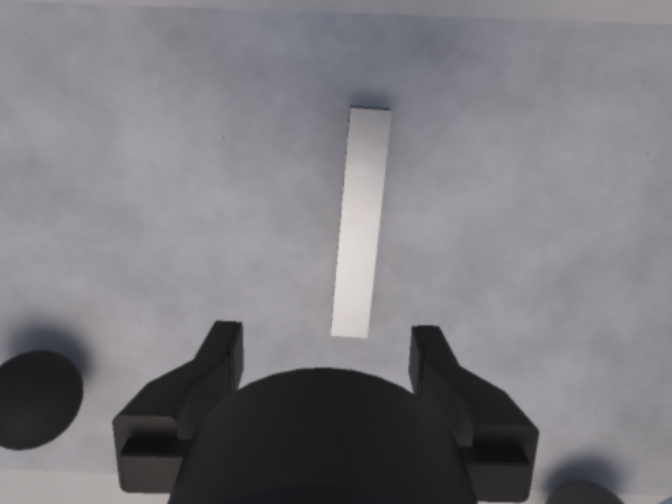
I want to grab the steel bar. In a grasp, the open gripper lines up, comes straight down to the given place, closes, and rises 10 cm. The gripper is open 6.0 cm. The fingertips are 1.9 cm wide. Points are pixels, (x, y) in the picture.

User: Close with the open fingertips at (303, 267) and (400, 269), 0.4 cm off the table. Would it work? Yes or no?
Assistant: Yes
